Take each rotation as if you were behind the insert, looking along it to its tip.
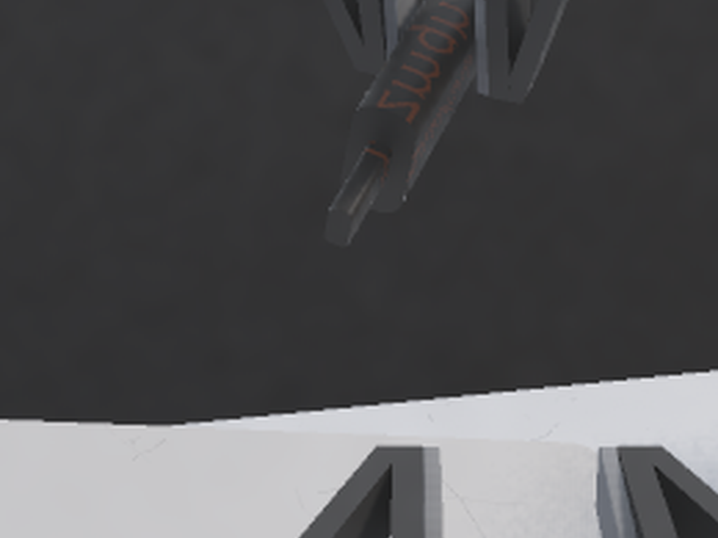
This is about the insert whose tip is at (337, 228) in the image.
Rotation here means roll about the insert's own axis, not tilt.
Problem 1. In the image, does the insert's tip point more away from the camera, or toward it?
toward
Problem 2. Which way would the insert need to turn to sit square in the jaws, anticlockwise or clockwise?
clockwise
